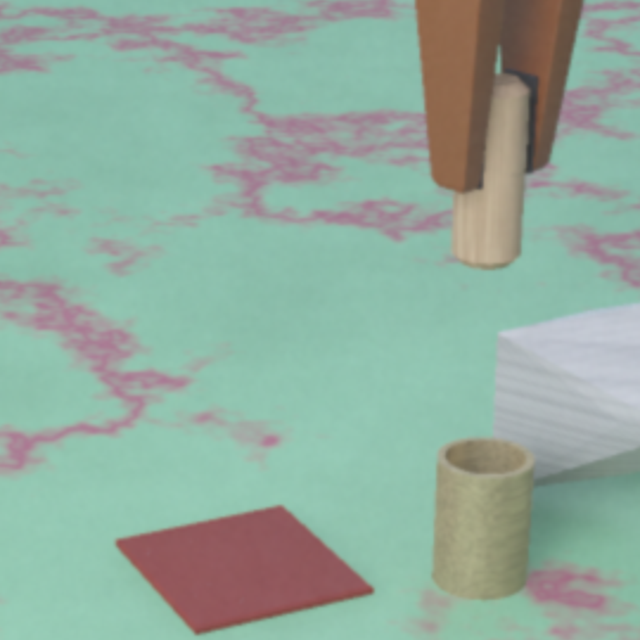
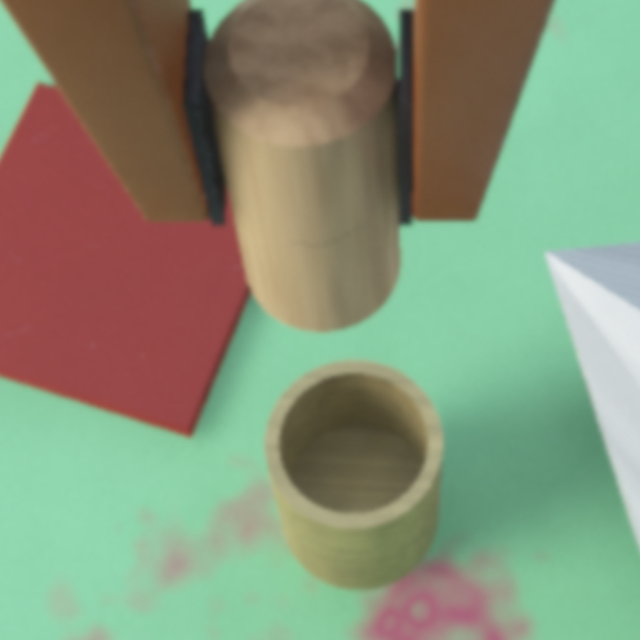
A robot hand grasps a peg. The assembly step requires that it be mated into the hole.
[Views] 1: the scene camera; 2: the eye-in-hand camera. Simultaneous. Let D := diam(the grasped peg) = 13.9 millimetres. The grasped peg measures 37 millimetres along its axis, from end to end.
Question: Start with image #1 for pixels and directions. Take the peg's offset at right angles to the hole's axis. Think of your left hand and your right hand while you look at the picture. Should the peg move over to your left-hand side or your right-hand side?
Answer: It should move over to the right-hand side.
